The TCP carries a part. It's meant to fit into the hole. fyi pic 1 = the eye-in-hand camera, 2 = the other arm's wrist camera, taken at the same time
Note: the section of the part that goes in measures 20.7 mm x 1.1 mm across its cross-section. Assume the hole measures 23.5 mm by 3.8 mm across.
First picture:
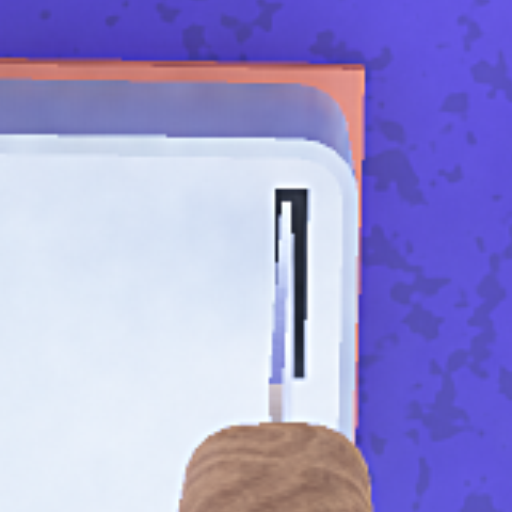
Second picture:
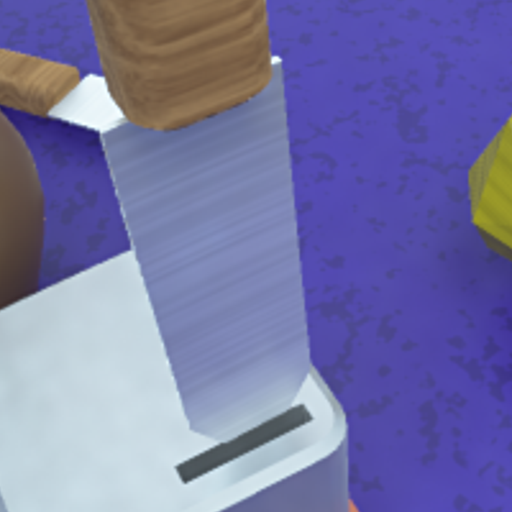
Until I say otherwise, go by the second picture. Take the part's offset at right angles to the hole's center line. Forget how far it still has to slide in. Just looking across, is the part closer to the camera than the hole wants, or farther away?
farther away
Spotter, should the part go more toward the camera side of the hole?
Yes
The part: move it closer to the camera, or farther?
Closer
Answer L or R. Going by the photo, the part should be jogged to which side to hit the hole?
L
